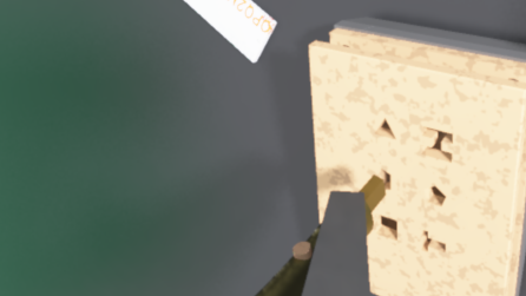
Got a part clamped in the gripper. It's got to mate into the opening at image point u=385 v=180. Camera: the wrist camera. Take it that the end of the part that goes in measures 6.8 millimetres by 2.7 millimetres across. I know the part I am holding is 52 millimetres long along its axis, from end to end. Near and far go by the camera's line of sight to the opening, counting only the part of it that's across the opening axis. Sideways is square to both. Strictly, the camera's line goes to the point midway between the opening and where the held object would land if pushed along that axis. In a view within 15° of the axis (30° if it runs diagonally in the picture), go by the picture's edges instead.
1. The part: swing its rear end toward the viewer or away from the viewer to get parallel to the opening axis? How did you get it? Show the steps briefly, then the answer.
If it were straight, the part would be seen about 45° from end-on
It's seen about 50° from end-on
Its rear end leans 50 - 45 = 5° away from the viewer, so its tip points toward the viewer
Answer: toward

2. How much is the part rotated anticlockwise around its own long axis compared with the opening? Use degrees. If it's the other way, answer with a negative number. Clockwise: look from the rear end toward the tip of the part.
+7

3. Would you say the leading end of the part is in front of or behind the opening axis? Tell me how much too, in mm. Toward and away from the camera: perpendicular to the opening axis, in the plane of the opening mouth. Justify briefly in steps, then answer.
Tip at (380, 185), opening at (385, 180)
Gap along the axis ≈ 12.0 mm
Pushed straight in, it lands at (400, 161)
Its miss has a component of 24.4 px toward the viewer
Scale that way ≈ 2.64 px/mm
Offset = 24.4 / 2.64 = 9.2 mm
Answer: in front, 9.2 mm

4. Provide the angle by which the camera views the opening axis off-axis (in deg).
45°

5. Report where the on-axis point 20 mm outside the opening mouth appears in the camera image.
(349, 223)

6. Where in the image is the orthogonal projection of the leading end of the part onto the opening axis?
(364, 205)
